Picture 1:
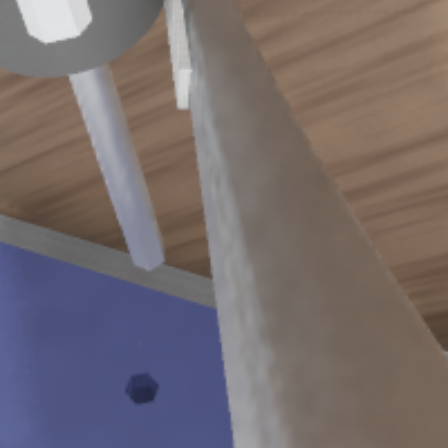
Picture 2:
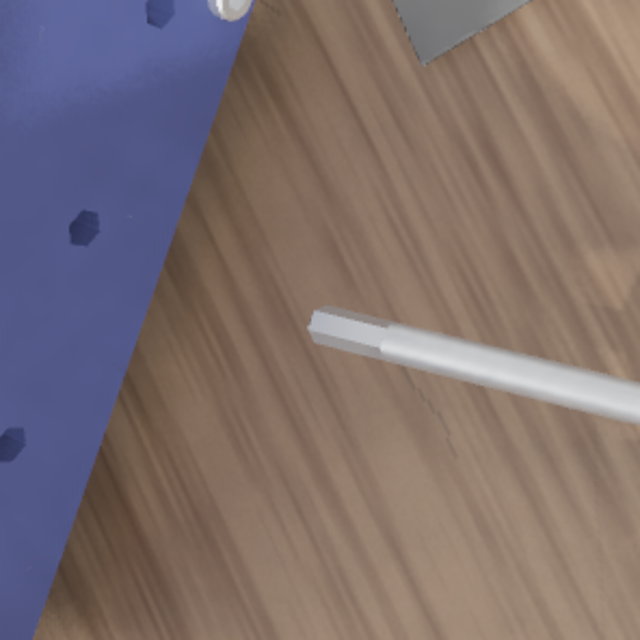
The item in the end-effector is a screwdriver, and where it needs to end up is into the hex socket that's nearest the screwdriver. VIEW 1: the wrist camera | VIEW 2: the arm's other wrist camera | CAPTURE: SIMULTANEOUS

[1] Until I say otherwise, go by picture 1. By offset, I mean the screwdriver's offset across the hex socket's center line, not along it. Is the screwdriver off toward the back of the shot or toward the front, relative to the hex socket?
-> Toward the back
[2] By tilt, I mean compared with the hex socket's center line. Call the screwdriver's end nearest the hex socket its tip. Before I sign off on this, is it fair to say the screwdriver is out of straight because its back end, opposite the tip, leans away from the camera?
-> Yes
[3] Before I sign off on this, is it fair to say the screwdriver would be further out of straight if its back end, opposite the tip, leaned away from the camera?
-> Yes
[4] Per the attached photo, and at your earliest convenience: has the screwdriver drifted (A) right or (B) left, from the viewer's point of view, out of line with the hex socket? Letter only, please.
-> A
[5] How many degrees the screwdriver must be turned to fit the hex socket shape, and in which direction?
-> 21° clockwise
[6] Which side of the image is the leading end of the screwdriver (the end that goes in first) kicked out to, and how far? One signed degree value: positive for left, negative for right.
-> -6°
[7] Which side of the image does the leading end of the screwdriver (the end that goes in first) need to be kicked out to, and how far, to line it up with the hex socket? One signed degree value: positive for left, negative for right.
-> 6°
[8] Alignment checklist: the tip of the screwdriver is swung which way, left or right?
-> right
